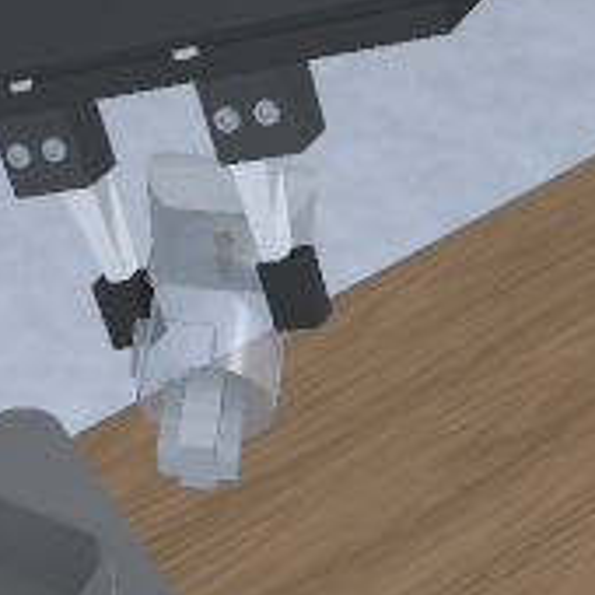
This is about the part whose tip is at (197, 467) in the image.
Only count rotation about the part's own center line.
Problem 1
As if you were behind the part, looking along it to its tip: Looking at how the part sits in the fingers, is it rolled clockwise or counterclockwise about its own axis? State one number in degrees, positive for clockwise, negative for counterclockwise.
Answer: -26
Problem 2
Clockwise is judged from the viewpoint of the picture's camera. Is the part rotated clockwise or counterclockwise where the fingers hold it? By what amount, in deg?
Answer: 26 degrees clockwise
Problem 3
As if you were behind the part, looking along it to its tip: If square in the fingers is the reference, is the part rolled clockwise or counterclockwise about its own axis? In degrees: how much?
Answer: 26 degrees counterclockwise
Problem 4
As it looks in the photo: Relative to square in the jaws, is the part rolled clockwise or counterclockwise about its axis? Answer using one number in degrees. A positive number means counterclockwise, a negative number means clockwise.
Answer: -26
